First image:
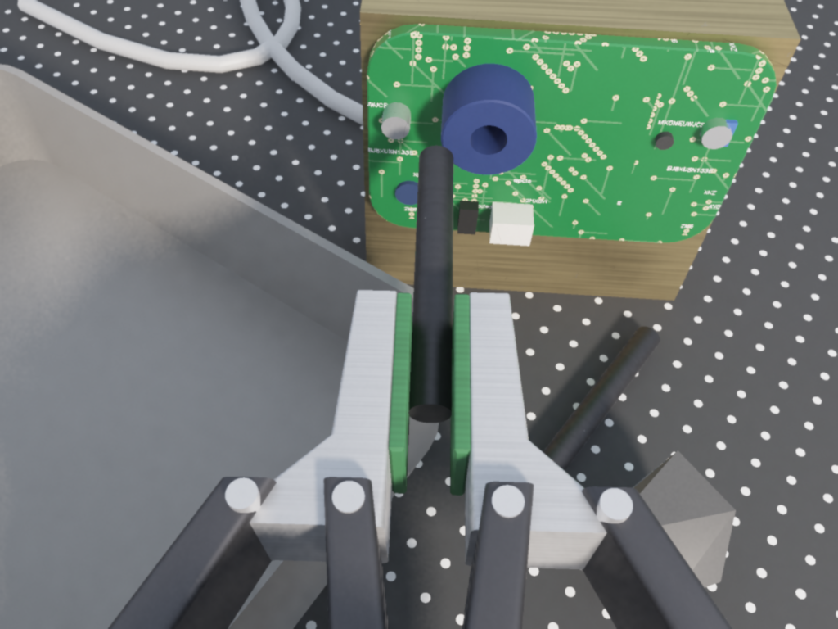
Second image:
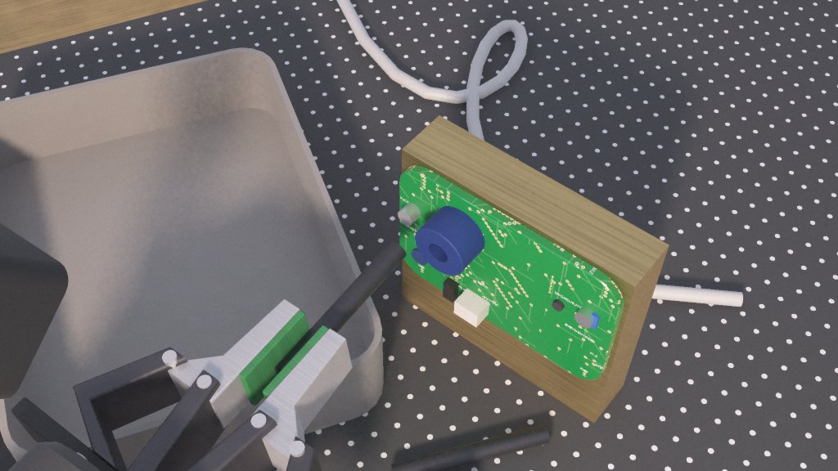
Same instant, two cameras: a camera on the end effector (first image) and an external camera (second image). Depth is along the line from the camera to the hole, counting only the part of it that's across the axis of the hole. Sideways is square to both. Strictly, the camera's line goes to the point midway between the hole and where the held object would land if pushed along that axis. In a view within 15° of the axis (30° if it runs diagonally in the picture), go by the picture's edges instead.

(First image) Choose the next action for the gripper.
Swing the gripped pin's rear end 4.1° toward the viewer, pivoting on its tip. Move the gripped pin 11.2 mm to the right and 1.8 mm away from the viewer. Then push it straight in.
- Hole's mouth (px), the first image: (488, 140)
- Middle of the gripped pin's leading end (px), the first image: (436, 158)
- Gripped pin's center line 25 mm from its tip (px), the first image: (434, 251)
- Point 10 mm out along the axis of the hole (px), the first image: (489, 171)
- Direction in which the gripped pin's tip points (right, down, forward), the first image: [0.03, -0.84, 0.55]
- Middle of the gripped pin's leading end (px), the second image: (397, 249)
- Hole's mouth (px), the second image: (438, 253)
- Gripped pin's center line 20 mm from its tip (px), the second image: (361, 289)
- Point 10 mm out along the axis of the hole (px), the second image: (420, 271)
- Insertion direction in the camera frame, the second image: [0.62, -0.61, 0.50]
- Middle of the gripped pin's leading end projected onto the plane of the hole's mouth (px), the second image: (412, 235)
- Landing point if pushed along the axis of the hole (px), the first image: (437, 133)
